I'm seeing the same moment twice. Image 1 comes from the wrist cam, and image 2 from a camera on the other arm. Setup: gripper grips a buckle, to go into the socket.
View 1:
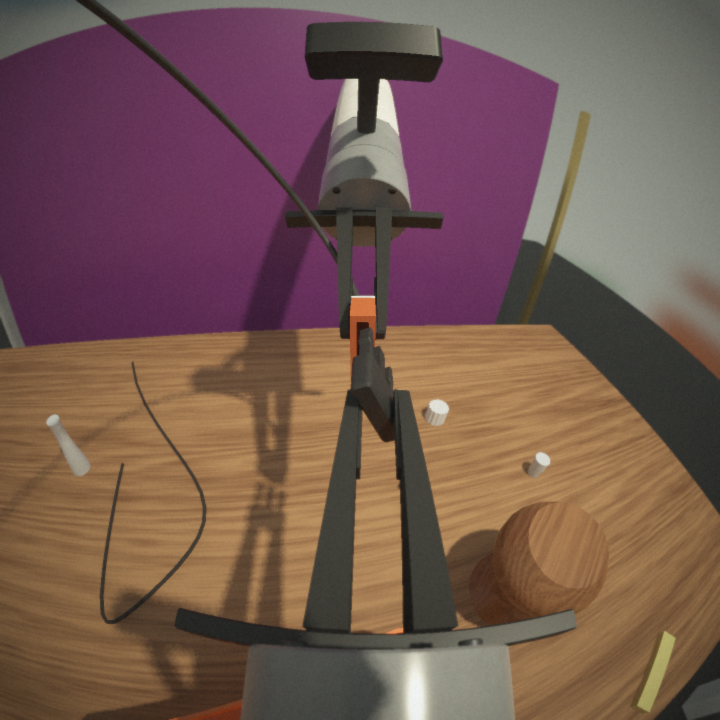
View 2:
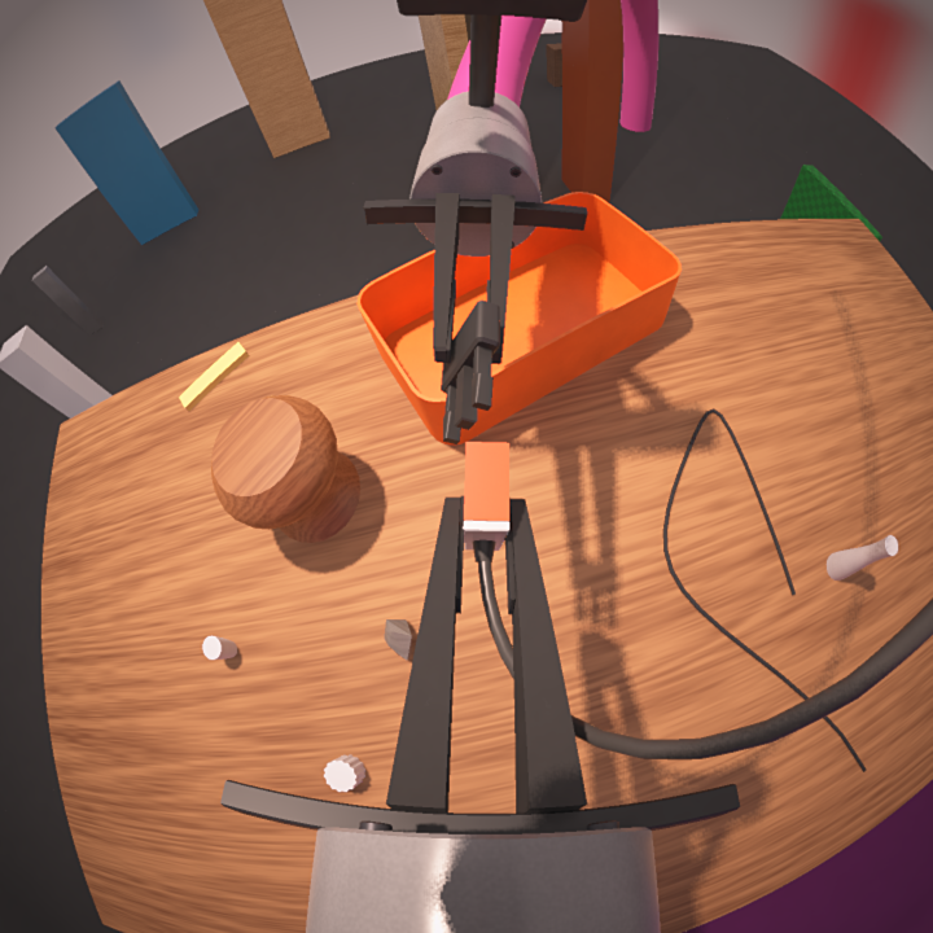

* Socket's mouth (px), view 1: [362, 349]
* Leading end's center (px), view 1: [376, 351]
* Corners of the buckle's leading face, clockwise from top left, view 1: [359, 330], [371, 326], [392, 370], [382, 373]
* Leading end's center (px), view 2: [465, 424]
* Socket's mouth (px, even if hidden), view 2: [485, 463]
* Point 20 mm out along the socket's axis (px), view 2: [486, 404]
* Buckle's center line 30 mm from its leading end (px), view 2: [469, 348]
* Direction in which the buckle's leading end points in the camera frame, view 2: [-0.04, 0.90, -0.43]
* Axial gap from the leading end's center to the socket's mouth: 10 mm
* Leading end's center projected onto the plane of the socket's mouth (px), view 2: [464, 457]
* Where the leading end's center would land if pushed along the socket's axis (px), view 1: [376, 339]
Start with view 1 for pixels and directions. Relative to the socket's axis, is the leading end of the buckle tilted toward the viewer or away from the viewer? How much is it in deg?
Toward, 7°
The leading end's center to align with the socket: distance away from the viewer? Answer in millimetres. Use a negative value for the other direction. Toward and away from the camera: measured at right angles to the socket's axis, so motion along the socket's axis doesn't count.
5
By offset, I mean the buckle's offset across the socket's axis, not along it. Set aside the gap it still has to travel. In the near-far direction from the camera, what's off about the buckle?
It's too near the camera.
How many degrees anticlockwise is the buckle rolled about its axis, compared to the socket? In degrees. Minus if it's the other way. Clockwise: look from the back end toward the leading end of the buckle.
23
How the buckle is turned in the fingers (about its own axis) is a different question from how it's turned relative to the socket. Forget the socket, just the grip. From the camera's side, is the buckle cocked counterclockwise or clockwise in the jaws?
counterclockwise
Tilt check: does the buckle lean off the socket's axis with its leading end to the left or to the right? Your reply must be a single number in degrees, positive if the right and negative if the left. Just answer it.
1
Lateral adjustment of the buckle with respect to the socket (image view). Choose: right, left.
Left
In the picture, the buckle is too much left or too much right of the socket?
Too much right
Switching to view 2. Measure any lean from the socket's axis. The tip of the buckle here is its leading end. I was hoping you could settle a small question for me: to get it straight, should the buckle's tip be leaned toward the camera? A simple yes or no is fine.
No
